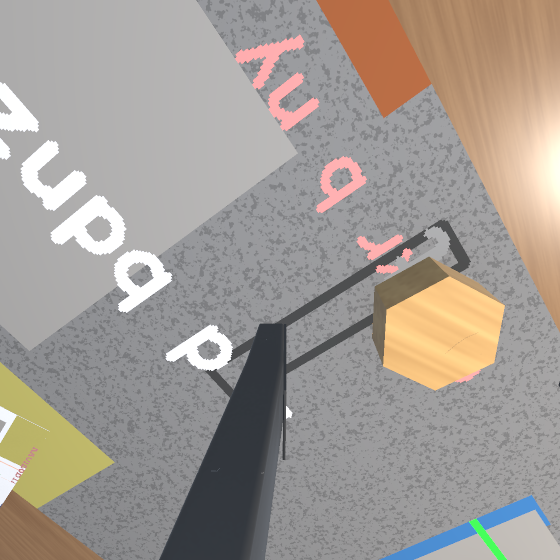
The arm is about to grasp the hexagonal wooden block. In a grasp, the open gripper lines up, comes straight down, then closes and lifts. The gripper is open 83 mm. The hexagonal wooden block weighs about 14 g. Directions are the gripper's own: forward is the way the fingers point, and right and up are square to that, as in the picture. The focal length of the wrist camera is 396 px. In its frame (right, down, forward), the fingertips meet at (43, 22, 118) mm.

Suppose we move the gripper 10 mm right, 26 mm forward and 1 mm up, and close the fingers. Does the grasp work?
Yes.

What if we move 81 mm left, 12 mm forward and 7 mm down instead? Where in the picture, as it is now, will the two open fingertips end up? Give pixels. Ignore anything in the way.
(43, 349) and (291, 352)
